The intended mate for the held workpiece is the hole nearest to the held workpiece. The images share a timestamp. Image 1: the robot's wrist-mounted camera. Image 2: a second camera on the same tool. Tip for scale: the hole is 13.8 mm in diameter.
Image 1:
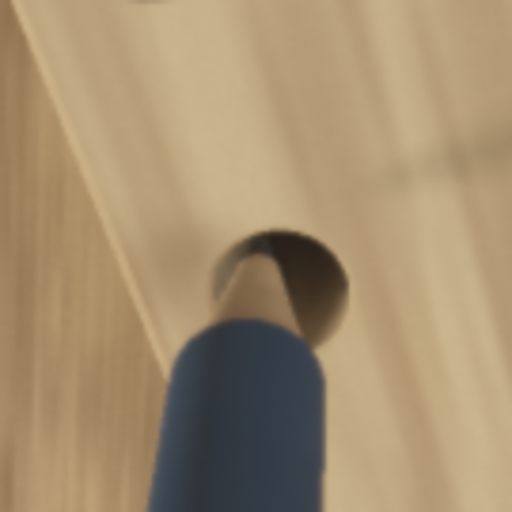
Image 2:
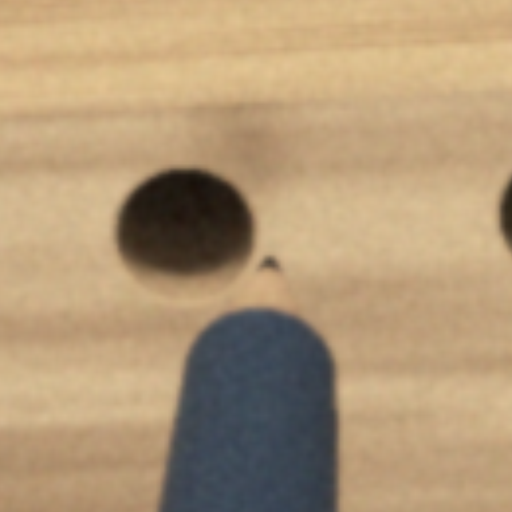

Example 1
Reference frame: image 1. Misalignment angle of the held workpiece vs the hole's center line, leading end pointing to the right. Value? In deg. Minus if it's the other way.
-0.7

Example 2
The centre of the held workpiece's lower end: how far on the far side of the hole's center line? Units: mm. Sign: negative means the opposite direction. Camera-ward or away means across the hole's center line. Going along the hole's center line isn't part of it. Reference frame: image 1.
-7.9

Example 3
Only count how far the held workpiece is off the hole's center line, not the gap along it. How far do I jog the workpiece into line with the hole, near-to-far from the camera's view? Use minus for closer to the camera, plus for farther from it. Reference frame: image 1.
+7.9 mm

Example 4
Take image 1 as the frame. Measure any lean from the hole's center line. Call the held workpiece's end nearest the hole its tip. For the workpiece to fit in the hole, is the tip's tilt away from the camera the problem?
No

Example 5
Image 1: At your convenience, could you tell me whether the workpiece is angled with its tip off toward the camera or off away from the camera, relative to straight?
Toward

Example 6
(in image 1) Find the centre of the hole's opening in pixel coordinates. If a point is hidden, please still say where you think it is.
(281, 296)

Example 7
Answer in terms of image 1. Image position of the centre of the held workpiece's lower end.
(260, 241)

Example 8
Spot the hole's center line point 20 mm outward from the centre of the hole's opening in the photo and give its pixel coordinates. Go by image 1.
(272, 388)

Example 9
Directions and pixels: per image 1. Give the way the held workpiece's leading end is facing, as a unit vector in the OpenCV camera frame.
[0.03, -0.59, 0.81]

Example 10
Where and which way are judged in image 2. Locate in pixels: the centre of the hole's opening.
(185, 236)

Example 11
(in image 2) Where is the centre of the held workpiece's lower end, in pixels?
(270, 261)

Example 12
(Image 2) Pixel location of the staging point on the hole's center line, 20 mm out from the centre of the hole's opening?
(179, 313)

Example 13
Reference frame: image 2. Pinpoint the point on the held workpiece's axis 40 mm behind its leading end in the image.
(254, 443)

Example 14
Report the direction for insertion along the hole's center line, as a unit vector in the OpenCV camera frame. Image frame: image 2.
[0.02, -0.23, 0.97]

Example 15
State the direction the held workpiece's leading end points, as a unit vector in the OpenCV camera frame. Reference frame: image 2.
[0.07, -0.22, 0.97]

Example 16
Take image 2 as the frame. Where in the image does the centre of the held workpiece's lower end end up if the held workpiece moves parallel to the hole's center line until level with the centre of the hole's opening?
(269, 241)

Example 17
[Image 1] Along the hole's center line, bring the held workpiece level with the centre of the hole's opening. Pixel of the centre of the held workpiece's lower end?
(263, 219)

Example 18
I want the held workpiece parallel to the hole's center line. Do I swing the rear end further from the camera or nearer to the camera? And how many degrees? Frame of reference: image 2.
further, 0.2 deg

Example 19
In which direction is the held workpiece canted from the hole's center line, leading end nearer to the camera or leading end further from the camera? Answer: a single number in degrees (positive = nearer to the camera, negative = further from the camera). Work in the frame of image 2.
-0.2

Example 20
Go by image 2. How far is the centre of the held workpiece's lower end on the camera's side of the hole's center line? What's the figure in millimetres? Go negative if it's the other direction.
-0.3

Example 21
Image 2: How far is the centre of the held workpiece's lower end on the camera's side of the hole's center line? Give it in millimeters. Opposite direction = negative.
-0.3
